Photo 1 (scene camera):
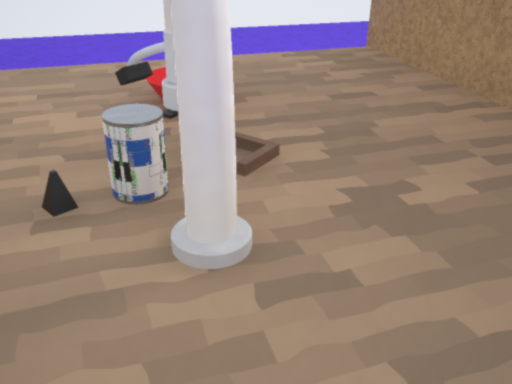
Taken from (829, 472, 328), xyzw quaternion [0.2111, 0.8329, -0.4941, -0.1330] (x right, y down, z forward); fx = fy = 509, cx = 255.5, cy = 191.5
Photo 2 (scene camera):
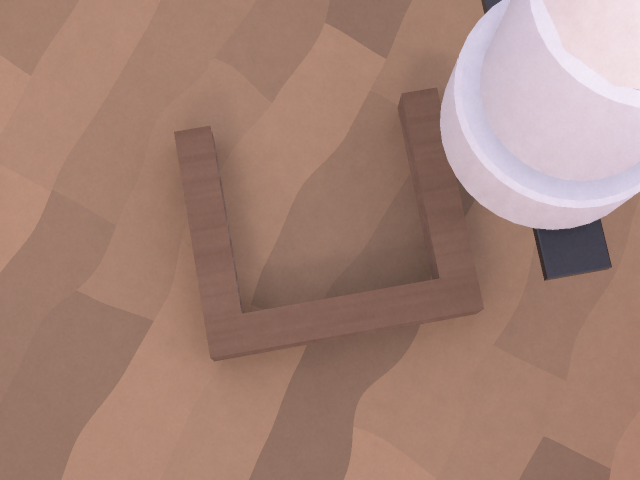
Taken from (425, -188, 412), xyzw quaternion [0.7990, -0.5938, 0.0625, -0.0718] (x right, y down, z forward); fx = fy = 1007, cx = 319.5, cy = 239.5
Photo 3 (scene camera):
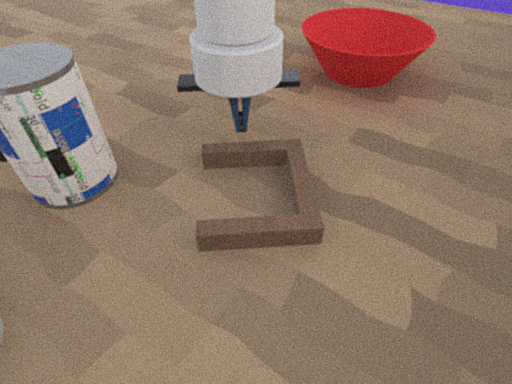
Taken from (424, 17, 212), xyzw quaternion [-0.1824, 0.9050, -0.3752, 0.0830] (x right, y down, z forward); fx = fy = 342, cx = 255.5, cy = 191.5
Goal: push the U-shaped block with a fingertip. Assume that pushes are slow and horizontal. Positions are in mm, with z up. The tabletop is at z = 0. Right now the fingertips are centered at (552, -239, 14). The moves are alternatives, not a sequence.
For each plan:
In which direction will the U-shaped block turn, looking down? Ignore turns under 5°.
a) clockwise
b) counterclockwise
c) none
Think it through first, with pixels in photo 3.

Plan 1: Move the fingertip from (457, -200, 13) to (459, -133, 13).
Center of mass: (269, 187)
Path: (323, 180) to (297, 238)
Looking along the push, its line passes 40 mm left of the center of mass.
Pushing on the left turns it clockwise.
Answer: a

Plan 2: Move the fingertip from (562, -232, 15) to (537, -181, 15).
Center of mass: (269, 187)
Path: (228, 132) to (228, 169)
Looking along the push, its line passes 34 mm right of the center of mass.
Pushing on the right turns it counterclockwise.
Answer: b

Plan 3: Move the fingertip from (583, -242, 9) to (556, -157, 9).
Center of mass: (269, 187)
Path: (215, 127) to (197, 185)
Looking along the push, its line passes 62 mm right of the center of mass.
Pushing on the right turns it counterclockwise.
Answer: b
